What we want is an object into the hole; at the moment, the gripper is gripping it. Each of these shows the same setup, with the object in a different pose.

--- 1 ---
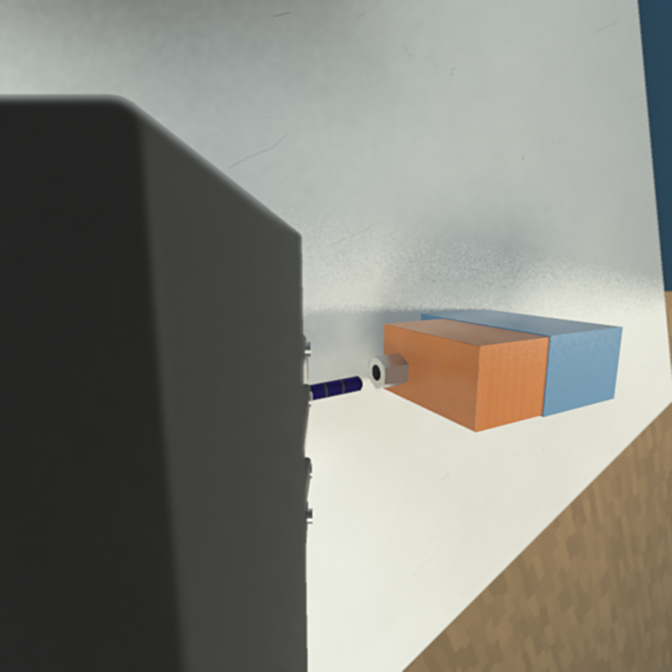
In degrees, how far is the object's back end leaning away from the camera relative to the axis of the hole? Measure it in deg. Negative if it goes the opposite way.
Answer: +1

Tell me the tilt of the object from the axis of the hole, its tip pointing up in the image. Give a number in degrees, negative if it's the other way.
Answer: +2
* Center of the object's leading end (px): (360, 383)
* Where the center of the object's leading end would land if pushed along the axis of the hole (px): (378, 380)
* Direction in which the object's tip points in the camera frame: [0.88, -0.12, 0.45]

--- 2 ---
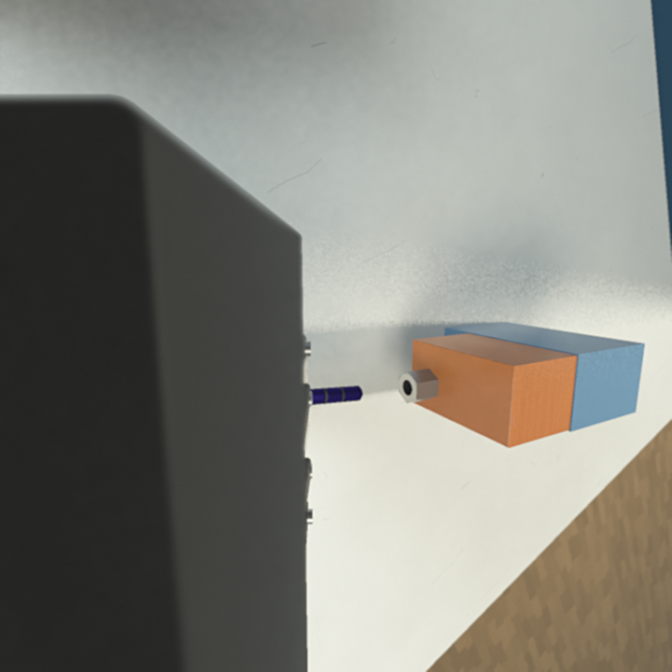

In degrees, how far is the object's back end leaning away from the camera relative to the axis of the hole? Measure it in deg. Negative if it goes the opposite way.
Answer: -1

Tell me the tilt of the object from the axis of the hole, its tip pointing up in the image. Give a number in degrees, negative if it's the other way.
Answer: -4
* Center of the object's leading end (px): (360, 393)
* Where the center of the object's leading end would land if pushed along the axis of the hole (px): (407, 385)
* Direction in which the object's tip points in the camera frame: [0.88, 0.00, 0.47]

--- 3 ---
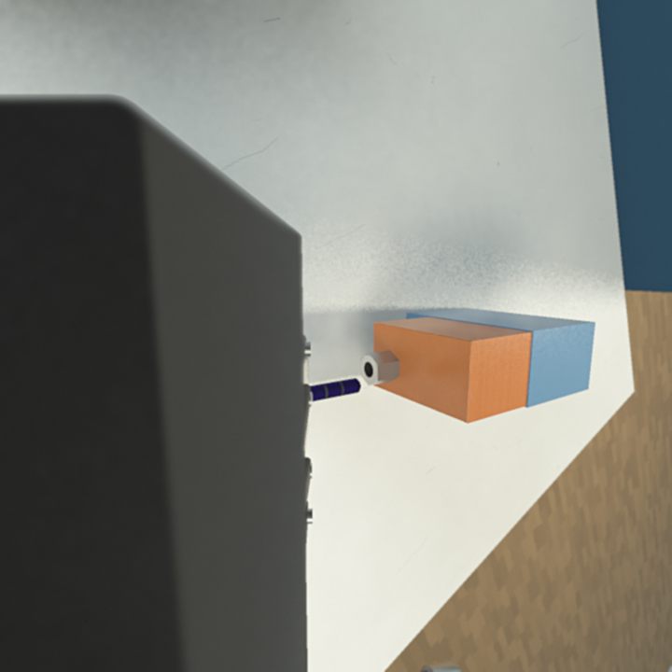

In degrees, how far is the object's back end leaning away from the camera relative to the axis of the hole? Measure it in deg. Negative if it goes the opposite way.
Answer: 0

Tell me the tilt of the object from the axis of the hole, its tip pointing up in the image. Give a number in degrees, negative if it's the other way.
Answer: 0
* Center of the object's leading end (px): (358, 385)
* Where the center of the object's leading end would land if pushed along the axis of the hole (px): (375, 381)
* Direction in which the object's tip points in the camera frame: [0.85, -0.09, 0.52]

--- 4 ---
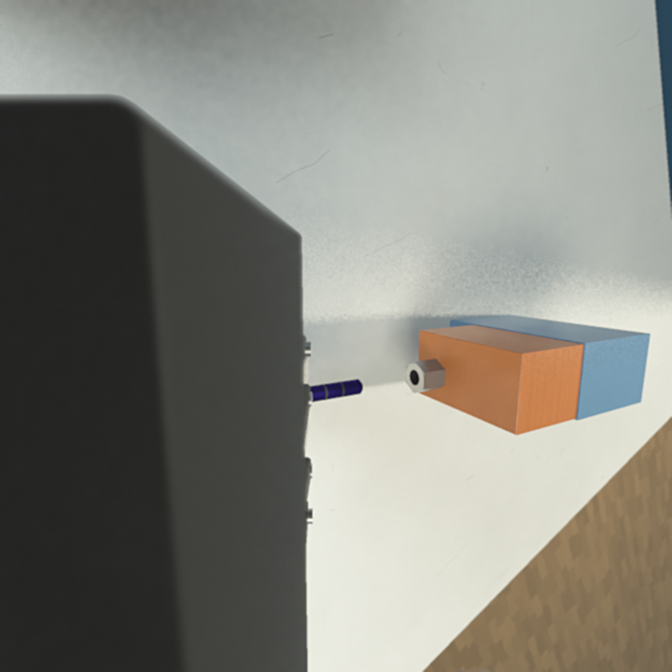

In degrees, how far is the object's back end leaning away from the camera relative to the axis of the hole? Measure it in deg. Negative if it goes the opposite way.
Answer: 0

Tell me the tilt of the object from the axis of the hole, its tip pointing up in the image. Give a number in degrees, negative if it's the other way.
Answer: 0
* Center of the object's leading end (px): (360, 386)
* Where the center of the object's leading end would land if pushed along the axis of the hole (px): (414, 377)
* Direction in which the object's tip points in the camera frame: [0.89, -0.08, 0.46]

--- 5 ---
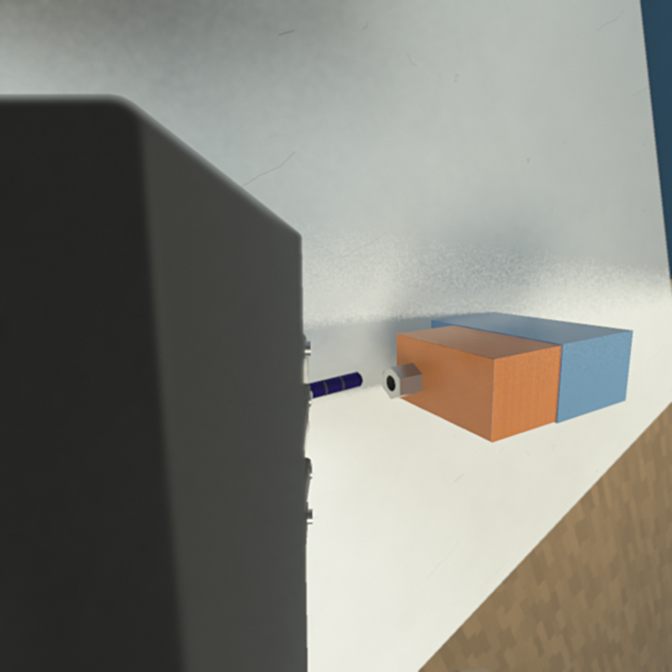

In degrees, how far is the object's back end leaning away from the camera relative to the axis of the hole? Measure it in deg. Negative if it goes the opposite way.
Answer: +1

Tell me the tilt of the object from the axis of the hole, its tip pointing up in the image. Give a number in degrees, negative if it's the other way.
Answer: +3
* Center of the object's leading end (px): (360, 378)
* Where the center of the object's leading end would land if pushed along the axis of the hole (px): (392, 372)
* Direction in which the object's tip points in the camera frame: [0.88, -0.17, 0.44]

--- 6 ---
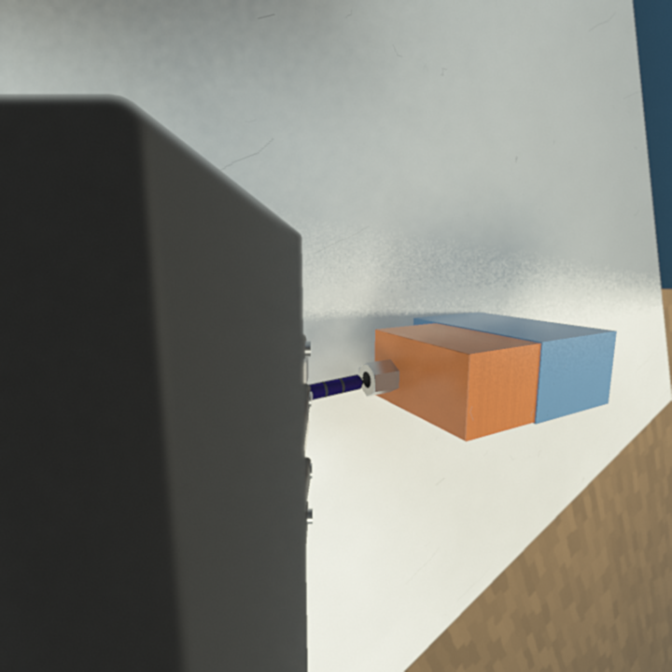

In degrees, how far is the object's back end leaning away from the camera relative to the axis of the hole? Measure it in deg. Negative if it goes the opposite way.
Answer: +1

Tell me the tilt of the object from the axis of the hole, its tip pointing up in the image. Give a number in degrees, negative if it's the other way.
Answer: +3
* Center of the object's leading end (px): (360, 381)
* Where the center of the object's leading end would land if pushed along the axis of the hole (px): (368, 380)
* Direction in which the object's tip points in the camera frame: [0.88, -0.14, 0.45]

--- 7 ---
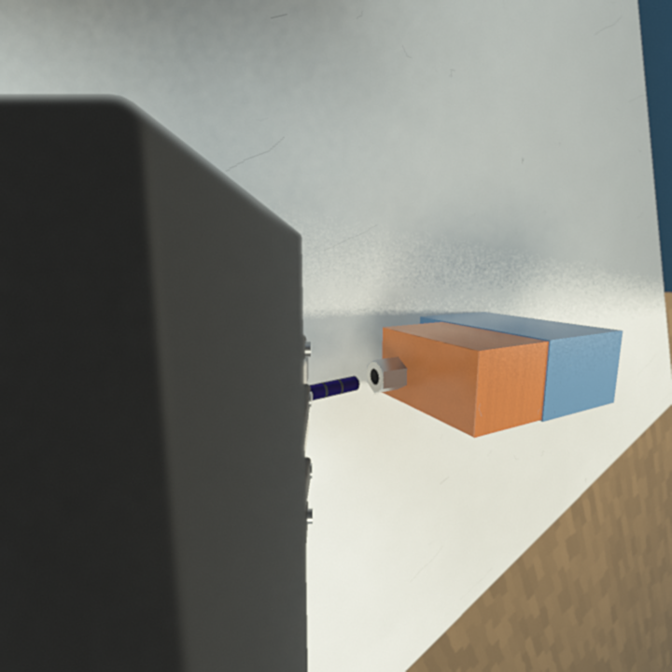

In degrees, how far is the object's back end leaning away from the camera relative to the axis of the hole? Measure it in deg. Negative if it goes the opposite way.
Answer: -6

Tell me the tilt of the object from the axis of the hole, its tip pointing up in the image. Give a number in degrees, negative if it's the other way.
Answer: +3
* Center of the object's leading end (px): (356, 382)
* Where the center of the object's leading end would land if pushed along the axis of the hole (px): (371, 380)
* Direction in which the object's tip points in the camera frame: [0.83, -0.11, 0.55]

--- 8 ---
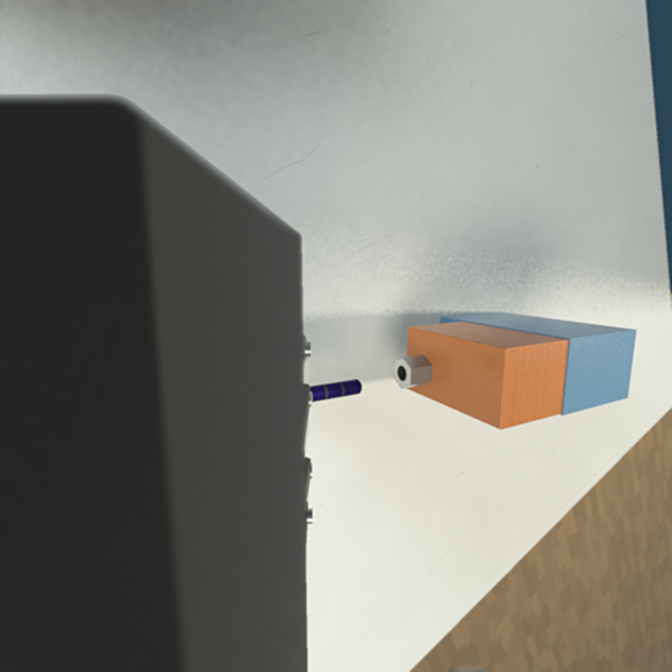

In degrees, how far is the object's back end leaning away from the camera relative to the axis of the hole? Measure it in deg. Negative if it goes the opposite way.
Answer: -2

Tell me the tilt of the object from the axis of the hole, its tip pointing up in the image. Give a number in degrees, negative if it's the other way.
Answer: 0
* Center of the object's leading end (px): (359, 386)
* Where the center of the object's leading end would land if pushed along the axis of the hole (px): (405, 378)
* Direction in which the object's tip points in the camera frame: [0.87, -0.08, 0.49]
